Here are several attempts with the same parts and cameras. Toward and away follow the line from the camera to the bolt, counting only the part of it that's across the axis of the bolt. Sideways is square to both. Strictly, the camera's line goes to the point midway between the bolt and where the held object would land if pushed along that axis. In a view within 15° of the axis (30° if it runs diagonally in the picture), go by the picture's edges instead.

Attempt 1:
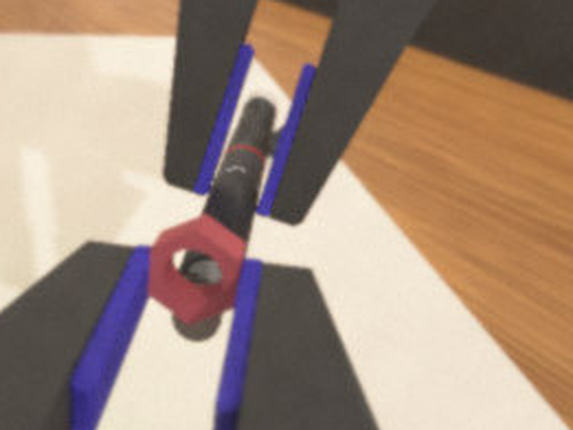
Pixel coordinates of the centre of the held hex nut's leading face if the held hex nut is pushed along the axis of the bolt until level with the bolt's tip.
(203, 255)

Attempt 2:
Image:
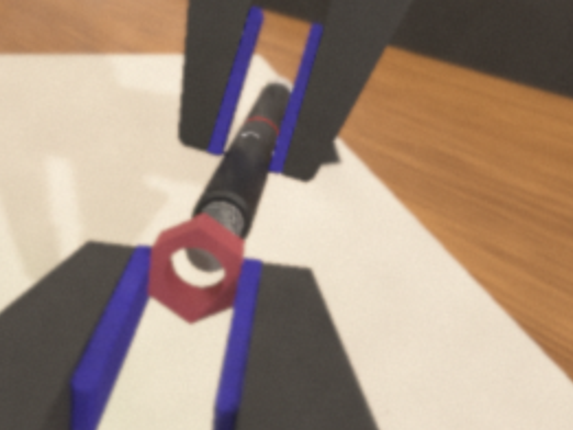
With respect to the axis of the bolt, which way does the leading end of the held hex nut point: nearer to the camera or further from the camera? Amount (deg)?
1° further
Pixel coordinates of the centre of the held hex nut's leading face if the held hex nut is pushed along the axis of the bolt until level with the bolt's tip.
(209, 239)

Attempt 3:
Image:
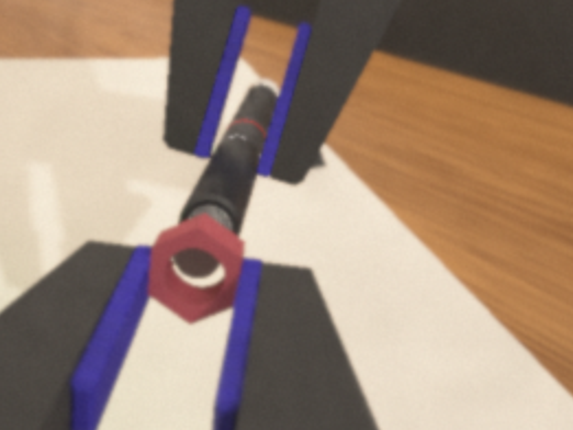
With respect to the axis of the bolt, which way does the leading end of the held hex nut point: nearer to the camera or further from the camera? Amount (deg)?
0°
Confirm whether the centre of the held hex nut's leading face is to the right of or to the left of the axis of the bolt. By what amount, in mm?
1 mm right
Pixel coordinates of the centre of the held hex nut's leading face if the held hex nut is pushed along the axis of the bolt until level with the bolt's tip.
(204, 249)

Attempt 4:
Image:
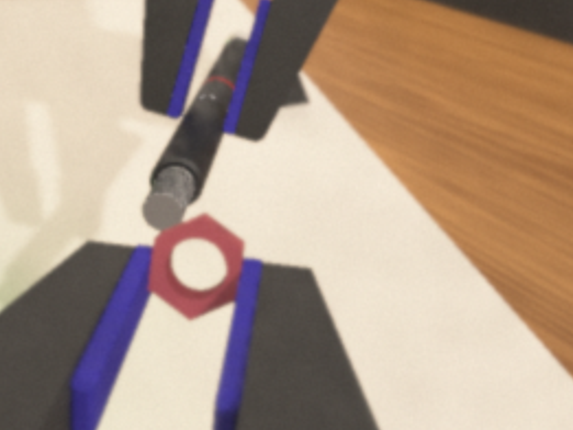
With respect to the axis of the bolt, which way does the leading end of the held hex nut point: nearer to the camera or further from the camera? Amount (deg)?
17° further
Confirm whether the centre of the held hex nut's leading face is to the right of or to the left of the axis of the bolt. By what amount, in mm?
7 mm right
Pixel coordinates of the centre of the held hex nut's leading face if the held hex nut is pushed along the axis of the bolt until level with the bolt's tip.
(220, 196)

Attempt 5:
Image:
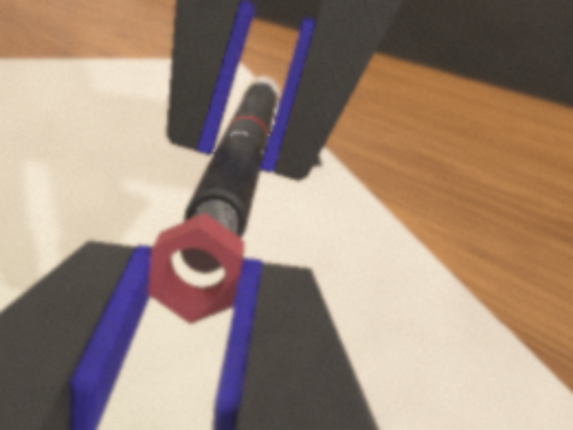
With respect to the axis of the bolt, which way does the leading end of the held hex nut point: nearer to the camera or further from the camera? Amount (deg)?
0°
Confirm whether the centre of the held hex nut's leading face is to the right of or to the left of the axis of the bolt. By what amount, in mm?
0 mm
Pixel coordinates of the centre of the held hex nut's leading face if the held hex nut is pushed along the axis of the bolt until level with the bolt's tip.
(203, 252)

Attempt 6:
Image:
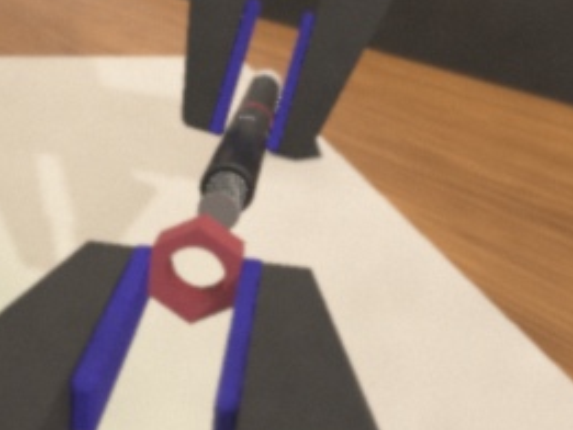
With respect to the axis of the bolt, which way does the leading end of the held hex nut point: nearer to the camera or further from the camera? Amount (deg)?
0°
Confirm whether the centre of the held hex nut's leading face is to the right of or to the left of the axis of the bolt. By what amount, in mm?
0 mm
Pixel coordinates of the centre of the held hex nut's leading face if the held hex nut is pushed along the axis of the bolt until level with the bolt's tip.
(218, 212)

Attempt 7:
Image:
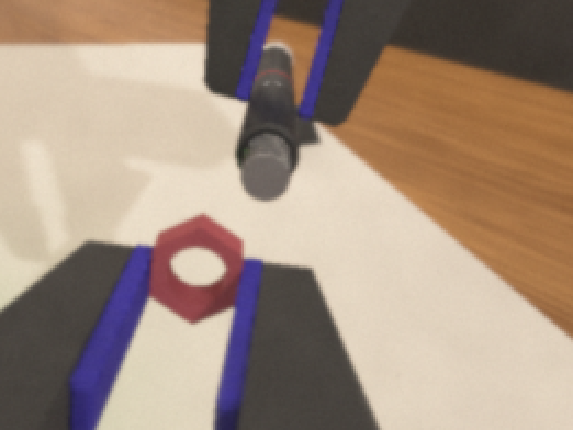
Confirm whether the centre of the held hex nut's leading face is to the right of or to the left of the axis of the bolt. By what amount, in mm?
6 mm left
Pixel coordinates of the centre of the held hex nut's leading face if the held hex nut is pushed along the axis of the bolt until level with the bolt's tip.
(203, 245)

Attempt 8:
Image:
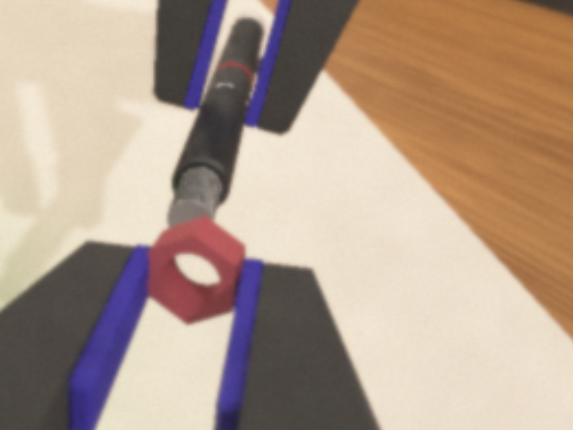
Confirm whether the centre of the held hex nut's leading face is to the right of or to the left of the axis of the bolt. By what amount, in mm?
3 mm right
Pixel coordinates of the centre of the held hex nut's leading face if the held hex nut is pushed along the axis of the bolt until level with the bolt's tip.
(212, 219)
